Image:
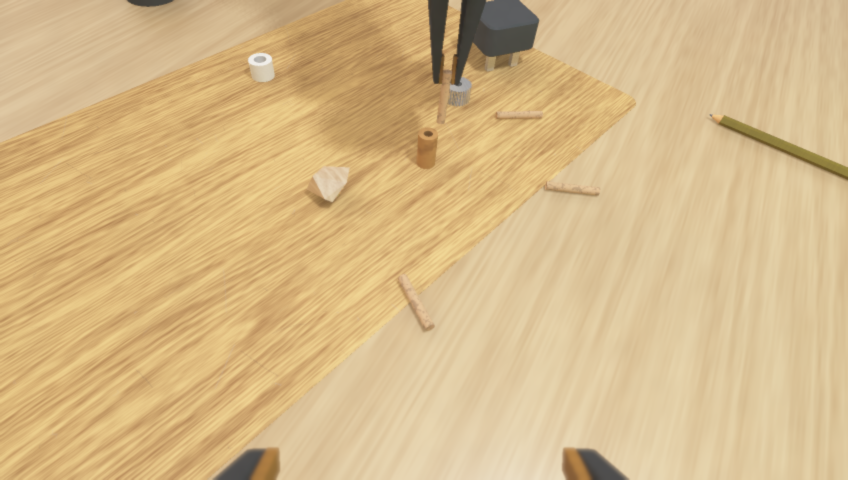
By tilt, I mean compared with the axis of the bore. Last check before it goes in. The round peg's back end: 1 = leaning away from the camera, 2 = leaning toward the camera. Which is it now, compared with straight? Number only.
1
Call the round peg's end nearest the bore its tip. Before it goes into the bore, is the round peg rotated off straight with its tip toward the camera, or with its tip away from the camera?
It's rotated with its tip toward the camera.
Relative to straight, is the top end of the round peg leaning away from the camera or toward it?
It leans 3.4 degrees away from the camera.
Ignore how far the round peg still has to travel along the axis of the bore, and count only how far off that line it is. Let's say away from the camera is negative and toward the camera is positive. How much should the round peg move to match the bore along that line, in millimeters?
+4.0 mm
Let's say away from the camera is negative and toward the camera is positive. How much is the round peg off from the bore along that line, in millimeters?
-4.0 mm
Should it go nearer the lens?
Yes
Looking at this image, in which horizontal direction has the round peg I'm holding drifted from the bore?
To the right.
